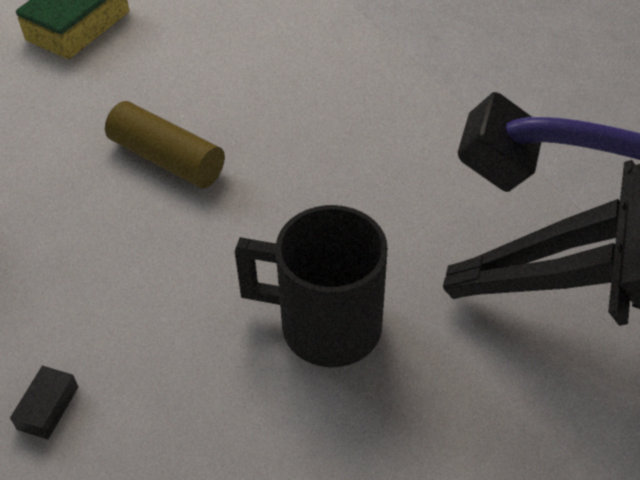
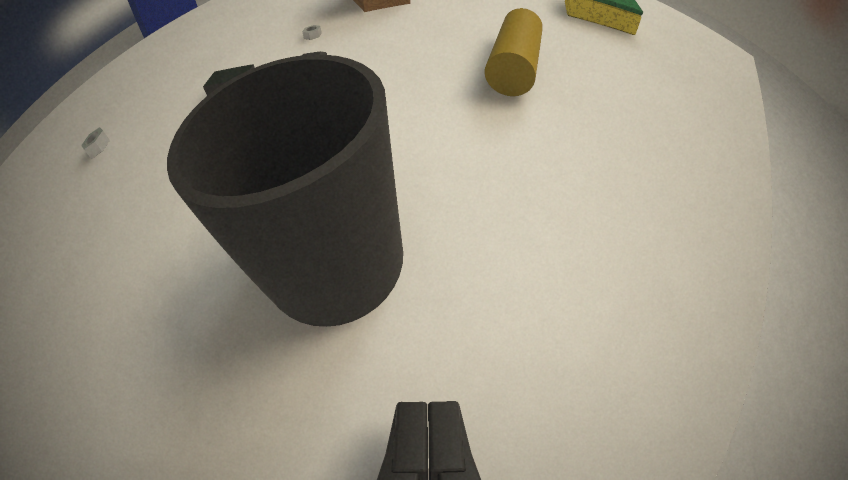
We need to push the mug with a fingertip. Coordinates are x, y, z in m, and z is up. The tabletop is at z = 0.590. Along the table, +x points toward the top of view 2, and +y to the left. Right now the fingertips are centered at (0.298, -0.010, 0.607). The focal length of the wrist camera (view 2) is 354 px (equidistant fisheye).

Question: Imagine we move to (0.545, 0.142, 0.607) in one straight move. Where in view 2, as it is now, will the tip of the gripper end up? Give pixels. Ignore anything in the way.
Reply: (243, 61)

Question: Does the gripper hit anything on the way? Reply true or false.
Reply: true

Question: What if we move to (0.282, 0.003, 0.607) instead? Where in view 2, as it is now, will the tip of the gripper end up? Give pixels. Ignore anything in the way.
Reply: (387, 459)
